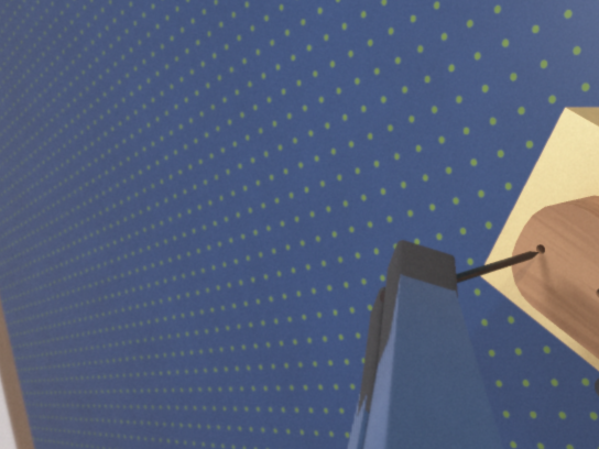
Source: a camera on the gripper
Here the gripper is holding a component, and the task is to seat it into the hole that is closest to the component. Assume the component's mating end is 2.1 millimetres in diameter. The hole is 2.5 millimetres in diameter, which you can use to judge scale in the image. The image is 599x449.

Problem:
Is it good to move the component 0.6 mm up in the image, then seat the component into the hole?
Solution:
Not yet. Swing the component's back end 8° towards the camera, pivoting on its tip. Then make that move, and push it straight in.
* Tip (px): [538, 252]
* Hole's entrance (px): [540, 249]
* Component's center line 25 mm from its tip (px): [467, 275]
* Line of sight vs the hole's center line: 31°
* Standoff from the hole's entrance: 1.1 mm
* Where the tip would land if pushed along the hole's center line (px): [540, 251]
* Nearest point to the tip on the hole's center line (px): [538, 250]
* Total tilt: 8°
